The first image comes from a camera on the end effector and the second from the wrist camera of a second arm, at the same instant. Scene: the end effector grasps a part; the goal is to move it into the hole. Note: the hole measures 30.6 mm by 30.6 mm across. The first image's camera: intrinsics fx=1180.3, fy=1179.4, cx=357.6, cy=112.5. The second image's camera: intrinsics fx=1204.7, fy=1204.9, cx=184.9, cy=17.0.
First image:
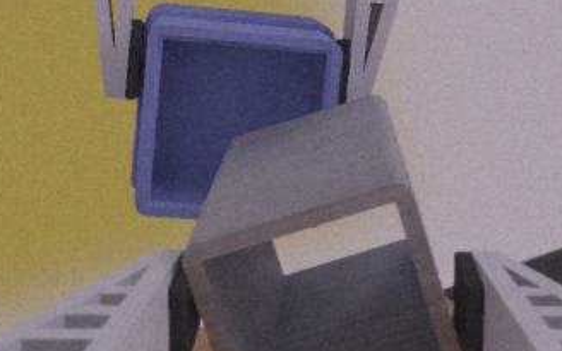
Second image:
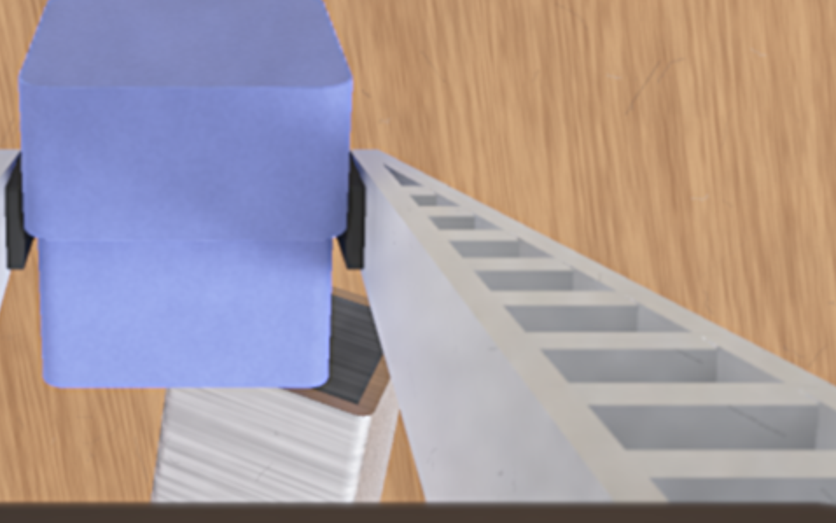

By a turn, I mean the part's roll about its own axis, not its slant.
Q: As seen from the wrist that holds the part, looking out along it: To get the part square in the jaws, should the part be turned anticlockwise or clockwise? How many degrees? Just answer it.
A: 18° clockwise

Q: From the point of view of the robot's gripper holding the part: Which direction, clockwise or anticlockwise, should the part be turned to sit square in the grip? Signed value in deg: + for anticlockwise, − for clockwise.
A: -18

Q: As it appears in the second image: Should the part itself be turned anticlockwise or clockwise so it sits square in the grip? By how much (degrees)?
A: 18° anticlockwise

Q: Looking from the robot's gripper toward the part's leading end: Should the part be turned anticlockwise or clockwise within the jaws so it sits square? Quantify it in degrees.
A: 18° clockwise

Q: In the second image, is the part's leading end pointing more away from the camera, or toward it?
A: toward
